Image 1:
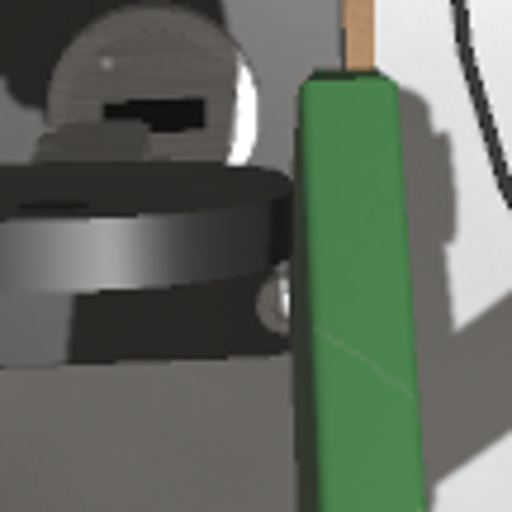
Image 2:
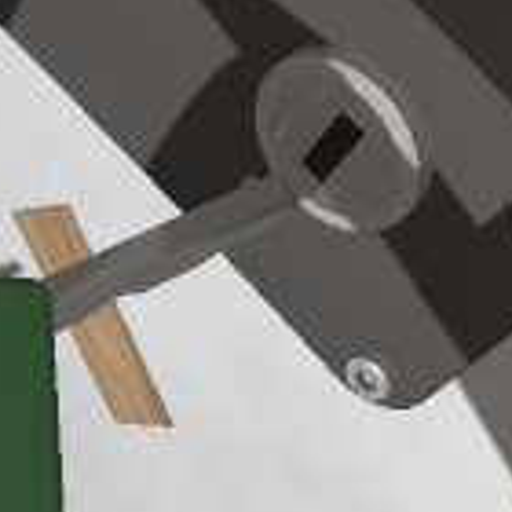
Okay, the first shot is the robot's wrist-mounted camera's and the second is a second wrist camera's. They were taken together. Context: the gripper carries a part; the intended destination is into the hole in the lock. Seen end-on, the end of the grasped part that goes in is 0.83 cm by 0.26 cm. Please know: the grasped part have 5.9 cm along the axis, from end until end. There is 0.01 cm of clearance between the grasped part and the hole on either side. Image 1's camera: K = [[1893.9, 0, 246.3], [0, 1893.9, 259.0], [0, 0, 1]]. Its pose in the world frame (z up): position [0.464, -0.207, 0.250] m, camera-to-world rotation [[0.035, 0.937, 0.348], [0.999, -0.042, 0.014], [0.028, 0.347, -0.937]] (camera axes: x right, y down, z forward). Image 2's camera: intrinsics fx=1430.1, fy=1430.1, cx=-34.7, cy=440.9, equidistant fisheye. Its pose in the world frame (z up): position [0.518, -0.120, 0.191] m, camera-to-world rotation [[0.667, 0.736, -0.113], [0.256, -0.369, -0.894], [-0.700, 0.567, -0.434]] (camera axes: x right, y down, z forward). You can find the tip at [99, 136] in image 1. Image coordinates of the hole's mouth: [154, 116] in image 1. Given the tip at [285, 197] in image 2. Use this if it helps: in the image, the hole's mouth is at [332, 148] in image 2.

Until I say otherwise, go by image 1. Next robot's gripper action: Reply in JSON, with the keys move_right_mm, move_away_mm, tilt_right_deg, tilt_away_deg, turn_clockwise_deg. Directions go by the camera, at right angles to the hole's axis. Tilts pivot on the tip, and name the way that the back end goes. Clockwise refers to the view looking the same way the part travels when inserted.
{"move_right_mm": 4.2, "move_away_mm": -1.0, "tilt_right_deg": 1, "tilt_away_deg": 11, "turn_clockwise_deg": -1}
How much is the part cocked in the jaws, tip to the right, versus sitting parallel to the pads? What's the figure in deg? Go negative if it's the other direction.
-0.6
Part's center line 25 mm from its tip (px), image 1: [83, 174]
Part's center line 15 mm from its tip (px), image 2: [162, 255]
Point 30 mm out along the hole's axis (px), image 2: [115, 324]
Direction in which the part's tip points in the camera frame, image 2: [0.81, -0.41, 0.42]
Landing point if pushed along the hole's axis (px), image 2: [312, 175]
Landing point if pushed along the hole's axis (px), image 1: [101, 121]
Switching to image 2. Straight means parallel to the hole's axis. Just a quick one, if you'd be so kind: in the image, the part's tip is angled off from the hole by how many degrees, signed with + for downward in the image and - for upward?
+10.8°
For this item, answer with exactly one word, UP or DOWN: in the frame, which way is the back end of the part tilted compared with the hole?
UP
